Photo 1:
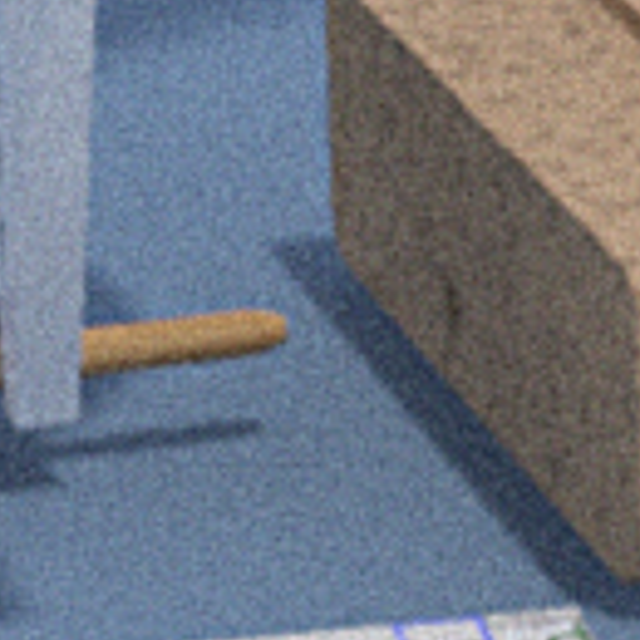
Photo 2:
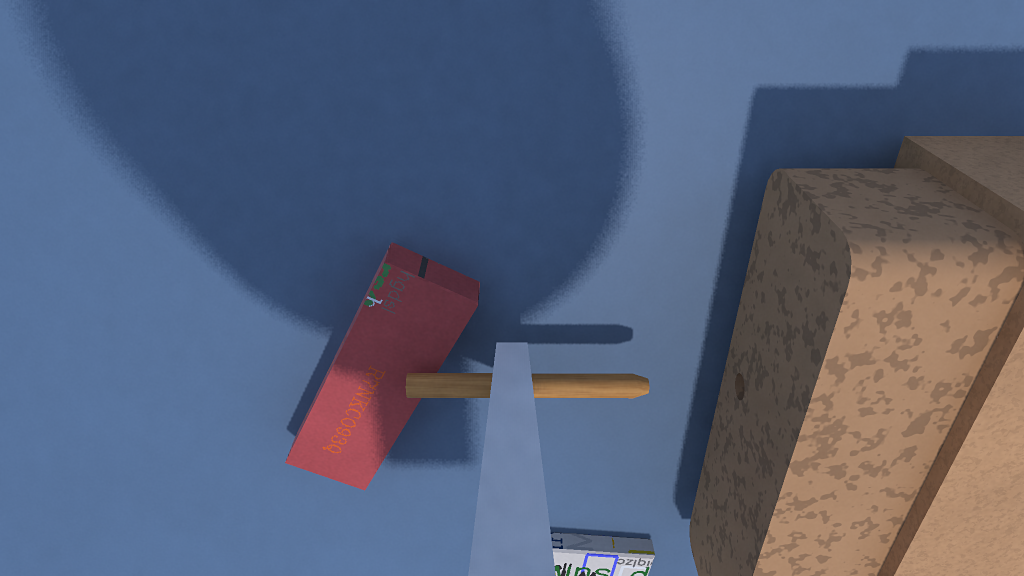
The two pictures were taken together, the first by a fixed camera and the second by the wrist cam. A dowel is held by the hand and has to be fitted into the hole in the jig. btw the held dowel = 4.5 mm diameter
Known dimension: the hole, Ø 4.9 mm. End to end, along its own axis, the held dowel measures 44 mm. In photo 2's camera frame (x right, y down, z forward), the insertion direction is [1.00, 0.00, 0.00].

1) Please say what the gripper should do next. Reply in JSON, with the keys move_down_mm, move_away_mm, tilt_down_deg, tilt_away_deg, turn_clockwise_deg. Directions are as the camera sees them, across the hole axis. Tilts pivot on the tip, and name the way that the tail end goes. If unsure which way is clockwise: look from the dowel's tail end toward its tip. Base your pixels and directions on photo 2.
{"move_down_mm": 0.2, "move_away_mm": 0.1, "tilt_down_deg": 0, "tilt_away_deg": 0, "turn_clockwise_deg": 0}
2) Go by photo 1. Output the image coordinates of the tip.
(283, 329)
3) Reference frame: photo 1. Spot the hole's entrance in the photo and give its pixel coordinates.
(453, 309)
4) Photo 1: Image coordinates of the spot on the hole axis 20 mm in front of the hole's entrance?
(251, 334)
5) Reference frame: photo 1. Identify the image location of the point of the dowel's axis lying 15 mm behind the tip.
(128, 348)
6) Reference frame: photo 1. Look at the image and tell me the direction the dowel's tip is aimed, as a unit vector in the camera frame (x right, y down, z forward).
[0.92, -0.16, 0.35]
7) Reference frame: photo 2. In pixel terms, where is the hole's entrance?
(739, 386)
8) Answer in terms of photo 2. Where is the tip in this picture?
(647, 385)
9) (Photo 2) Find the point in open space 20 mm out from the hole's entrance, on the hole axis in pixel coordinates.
(630, 386)
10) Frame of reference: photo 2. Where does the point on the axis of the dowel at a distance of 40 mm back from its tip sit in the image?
(428, 385)
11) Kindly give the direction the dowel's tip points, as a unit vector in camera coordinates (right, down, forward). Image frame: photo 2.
[1.00, 0.00, 0.00]
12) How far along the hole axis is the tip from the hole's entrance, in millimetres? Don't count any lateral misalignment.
16.8 mm
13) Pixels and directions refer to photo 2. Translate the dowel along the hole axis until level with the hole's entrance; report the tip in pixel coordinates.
(739, 385)
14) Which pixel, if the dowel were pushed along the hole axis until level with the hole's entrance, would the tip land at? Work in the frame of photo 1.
(452, 308)
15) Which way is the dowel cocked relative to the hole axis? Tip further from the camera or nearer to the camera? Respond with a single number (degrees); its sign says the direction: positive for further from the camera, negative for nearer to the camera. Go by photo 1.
-0.1
